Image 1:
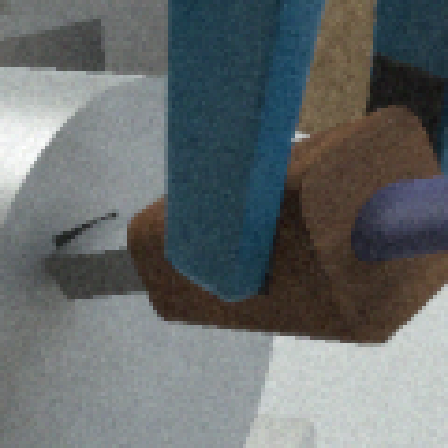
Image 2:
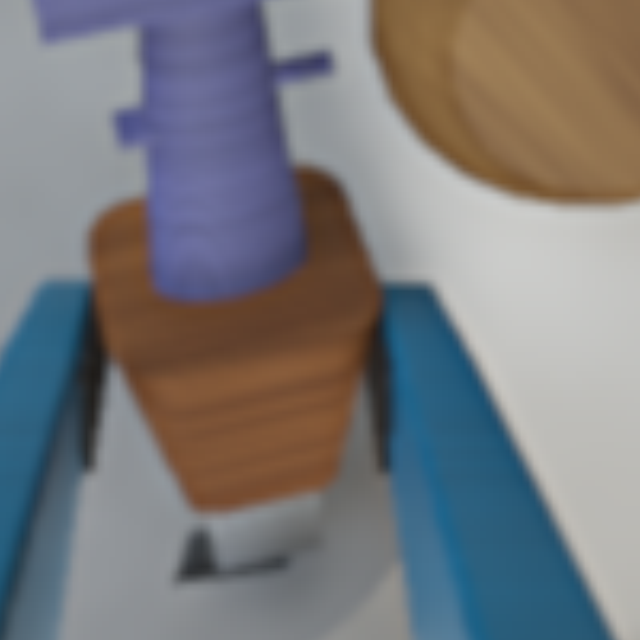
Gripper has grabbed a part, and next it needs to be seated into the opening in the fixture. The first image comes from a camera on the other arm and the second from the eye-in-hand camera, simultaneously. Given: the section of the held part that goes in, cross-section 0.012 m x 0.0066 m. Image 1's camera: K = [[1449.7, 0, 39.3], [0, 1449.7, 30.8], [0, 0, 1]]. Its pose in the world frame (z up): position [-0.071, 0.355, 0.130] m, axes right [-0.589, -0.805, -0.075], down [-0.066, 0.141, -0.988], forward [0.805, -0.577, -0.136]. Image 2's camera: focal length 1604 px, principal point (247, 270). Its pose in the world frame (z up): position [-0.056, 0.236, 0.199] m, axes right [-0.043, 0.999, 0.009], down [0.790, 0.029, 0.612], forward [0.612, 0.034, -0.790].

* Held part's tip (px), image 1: (78, 262)
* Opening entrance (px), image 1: (88, 252)
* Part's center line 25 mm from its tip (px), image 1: (215, 244)
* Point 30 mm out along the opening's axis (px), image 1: (279, 284)
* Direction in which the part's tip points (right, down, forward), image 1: [-0.63, 0.20, 0.75]
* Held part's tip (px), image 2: (263, 535)
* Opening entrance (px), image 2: (233, 549)
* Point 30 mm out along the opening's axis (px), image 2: (176, 354)
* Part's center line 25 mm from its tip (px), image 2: (249, 418)
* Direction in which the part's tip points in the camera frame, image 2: [0.07, 0.61, 0.79]
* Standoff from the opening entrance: 0.0015 m
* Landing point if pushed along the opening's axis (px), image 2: (265, 544)
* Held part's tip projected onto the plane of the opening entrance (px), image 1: (70, 260)

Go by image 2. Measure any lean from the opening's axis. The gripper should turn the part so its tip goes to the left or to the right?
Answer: So the tip goes to the right.

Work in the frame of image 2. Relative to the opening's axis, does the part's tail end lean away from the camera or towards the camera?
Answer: Towards

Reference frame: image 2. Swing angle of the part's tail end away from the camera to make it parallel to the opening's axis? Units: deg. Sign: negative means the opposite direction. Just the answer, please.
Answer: 16

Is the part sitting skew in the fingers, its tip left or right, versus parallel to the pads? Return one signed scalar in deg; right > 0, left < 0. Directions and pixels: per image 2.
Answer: 4

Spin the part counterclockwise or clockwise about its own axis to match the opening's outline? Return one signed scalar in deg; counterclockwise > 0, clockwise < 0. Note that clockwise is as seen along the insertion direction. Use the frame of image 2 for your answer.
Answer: -11

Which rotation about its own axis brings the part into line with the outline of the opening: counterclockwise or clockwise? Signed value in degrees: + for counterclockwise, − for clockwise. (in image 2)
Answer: -11

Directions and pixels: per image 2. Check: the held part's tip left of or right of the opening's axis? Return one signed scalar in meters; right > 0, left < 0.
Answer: 0.0037

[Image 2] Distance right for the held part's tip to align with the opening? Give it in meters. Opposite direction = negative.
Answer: -0.0037
